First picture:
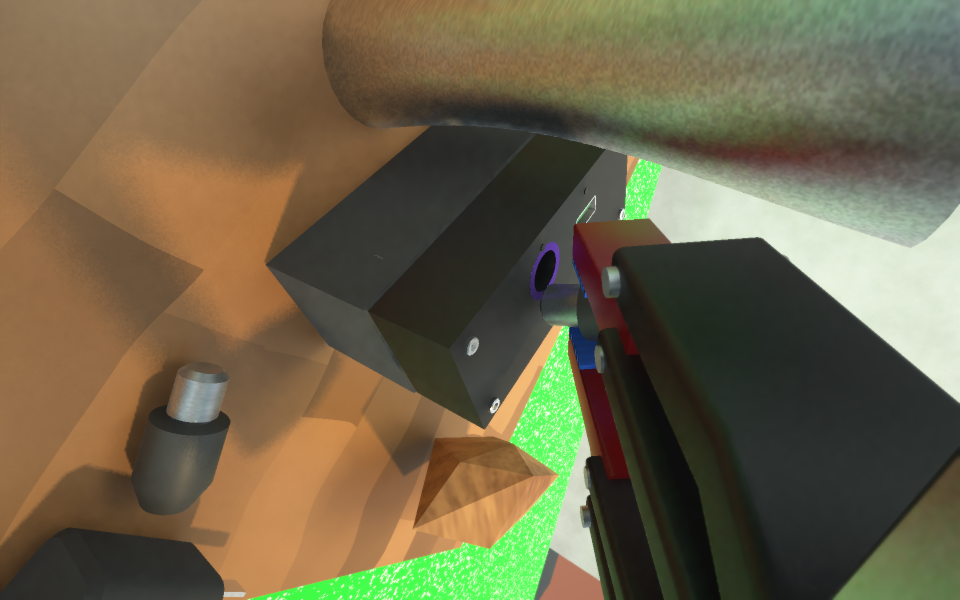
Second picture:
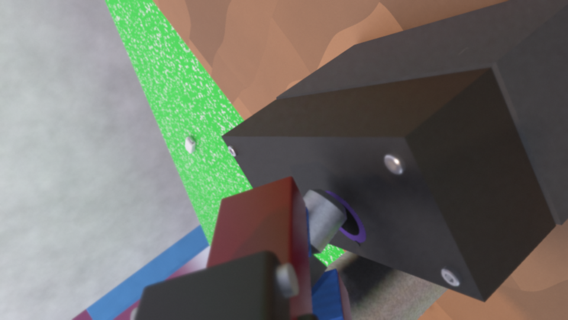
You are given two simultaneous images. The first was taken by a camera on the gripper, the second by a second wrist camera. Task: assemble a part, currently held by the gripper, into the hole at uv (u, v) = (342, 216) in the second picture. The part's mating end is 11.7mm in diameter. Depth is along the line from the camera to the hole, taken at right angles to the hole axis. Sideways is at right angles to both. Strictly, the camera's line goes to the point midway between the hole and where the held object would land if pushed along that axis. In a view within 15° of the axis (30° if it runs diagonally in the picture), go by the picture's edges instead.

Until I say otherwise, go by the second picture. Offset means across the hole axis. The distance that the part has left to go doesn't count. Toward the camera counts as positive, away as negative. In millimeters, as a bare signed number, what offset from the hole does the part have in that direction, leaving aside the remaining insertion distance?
7.7
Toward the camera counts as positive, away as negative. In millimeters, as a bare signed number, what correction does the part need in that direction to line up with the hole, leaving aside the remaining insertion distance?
-7.7
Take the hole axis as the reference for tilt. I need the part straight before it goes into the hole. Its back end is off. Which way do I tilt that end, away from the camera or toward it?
Toward the camera.
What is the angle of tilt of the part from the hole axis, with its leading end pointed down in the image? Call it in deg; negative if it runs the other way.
-13
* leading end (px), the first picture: [547, 304]
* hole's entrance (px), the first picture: [545, 271]
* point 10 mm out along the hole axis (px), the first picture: [578, 281]
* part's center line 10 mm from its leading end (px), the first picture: [579, 305]
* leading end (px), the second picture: [331, 199]
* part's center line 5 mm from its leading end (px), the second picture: [319, 215]
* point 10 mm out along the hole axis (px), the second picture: [314, 240]
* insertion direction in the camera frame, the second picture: [0.76, -0.56, 0.35]
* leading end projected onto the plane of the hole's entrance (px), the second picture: [338, 193]
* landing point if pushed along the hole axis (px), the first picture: [540, 301]
